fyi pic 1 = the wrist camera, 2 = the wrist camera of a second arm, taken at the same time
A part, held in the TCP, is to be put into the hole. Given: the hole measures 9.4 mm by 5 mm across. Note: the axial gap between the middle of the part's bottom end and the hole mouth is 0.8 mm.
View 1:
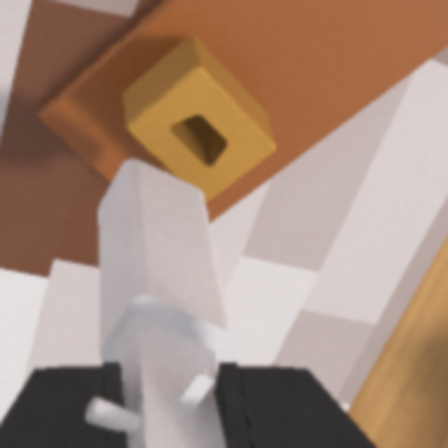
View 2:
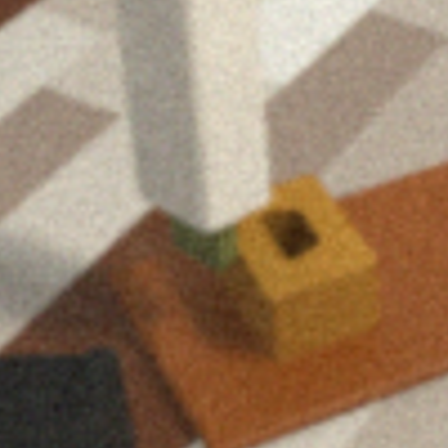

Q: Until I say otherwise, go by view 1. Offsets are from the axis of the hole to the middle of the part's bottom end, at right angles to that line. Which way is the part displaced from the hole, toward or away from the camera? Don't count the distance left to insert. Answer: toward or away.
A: away
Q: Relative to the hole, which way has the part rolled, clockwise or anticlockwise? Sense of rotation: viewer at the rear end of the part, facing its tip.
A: Anticlockwise
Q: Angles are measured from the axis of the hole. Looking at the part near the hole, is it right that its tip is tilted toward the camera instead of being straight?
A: No
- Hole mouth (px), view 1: [201, 138]
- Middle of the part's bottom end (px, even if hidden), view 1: [148, 182]
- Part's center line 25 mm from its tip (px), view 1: [156, 259]
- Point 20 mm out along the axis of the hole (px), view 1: [215, 214]
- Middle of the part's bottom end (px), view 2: [209, 252]
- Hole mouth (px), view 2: [291, 231]
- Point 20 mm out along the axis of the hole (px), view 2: [277, 91]
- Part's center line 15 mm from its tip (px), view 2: [198, 137]
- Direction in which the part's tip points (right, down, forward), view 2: [-0.01, 0.80, 0.60]
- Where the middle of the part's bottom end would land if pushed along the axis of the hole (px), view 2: [210, 257]
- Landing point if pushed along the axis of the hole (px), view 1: [148, 179]
